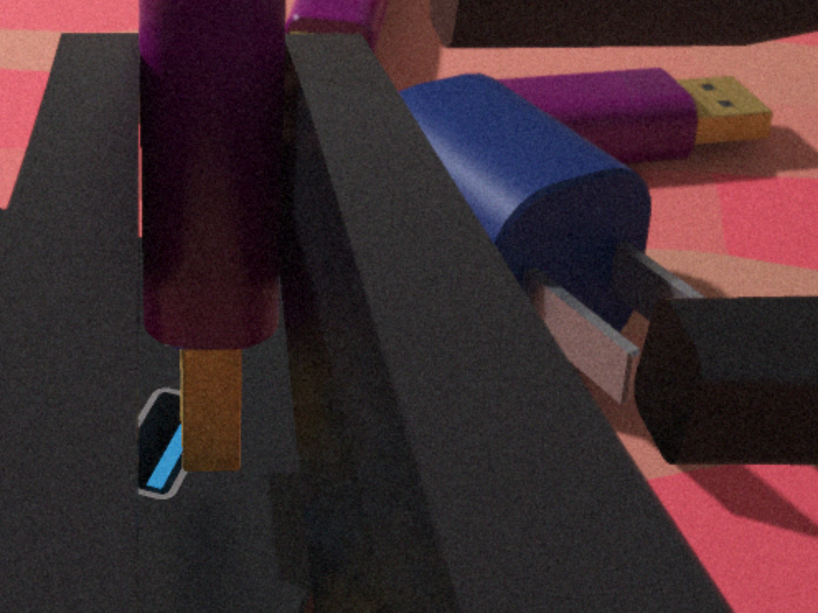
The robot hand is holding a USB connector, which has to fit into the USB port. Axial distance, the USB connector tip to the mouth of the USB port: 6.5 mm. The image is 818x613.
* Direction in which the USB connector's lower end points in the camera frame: [0.01, 0.92, 0.38]
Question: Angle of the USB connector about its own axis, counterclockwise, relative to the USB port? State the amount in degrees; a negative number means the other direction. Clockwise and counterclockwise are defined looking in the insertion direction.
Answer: 21
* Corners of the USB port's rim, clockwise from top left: [161, 391], [216, 404], [166, 496], [107, 481]
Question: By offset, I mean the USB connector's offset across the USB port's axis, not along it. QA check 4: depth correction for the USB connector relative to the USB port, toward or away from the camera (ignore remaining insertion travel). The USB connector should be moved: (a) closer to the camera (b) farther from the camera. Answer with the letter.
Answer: b
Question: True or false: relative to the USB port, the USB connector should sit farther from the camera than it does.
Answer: True
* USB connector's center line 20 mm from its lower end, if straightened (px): [213, 210]
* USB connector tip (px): [208, 424]
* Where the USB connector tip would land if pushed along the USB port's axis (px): [207, 487]
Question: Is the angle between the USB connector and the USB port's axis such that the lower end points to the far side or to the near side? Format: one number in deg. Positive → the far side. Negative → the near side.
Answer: 0
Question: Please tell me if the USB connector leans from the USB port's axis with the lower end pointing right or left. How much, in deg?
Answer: 1 degree right
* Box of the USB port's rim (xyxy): [107, 391, 216, 496]
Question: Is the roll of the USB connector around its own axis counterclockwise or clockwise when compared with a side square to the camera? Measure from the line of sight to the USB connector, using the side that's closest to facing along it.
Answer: Counterclockwise
